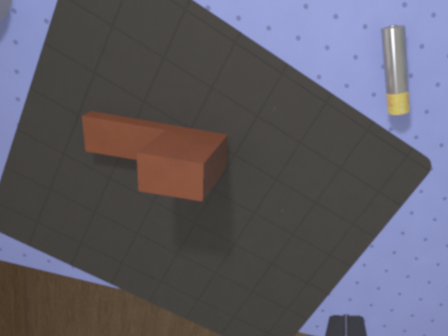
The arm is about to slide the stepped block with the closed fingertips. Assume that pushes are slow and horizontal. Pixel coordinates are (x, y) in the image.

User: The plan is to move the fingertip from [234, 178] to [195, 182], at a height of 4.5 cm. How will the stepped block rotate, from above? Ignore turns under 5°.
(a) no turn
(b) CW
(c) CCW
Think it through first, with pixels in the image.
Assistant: In the image, it goes mostly left.
The center of mass is at [172, 155]. Projected to the push's height, it's at [164, 163].
The push's line passes below the center of mass.
Pushing left, below the center of mass, turns it clockwise.
Answer: b
